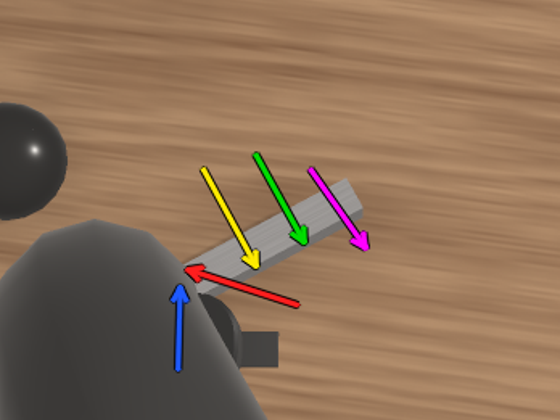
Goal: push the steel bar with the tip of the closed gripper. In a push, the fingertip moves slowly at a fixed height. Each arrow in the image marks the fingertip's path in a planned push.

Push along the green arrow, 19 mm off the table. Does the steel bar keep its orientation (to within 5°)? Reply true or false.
false
